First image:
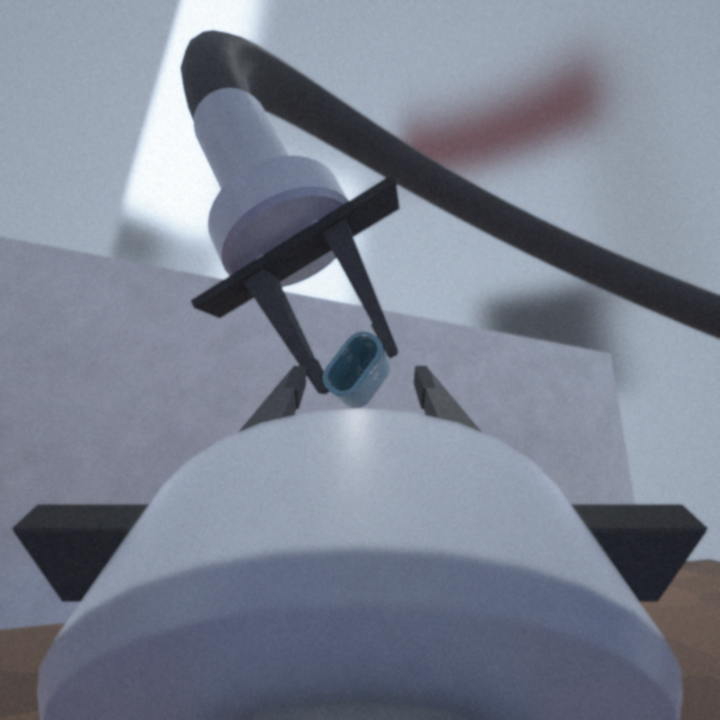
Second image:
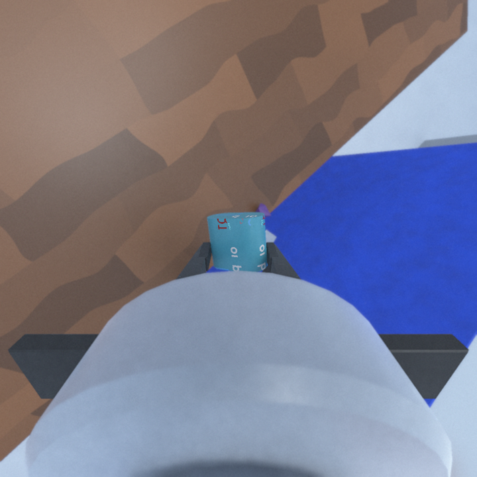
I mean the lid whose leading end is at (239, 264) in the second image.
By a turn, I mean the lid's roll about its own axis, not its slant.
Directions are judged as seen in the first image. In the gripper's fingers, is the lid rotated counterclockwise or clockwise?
Counterclockwise
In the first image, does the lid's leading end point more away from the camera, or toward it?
Toward
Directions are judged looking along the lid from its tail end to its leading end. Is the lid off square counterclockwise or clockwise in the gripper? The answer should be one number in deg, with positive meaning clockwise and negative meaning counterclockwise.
28
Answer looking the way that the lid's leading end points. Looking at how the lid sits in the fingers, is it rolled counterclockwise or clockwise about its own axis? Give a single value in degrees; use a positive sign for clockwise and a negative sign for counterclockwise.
28
